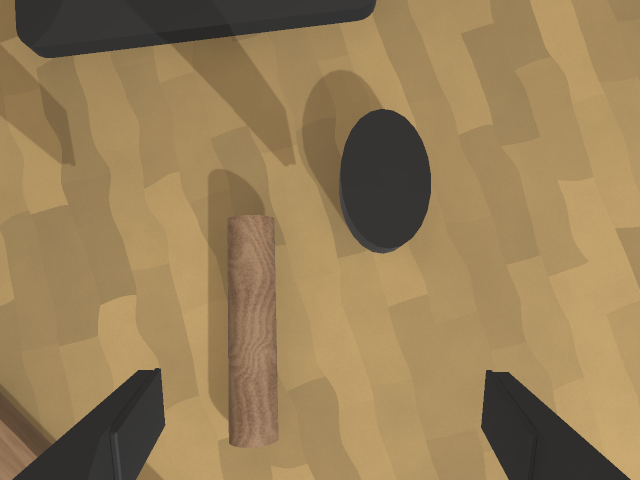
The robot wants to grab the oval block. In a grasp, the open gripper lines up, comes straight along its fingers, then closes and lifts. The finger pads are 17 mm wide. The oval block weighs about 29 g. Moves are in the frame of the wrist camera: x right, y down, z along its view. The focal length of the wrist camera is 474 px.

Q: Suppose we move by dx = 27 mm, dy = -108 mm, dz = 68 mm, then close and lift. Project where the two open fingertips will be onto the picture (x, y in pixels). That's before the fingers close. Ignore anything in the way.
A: (286, 72) and (492, 72)

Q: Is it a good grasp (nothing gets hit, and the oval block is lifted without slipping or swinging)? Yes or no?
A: No

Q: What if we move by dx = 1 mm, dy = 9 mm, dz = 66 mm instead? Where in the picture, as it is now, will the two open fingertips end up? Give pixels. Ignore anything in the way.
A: (220, 364) and (428, 366)

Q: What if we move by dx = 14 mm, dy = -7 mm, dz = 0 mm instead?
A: (218, 369) and (538, 370)
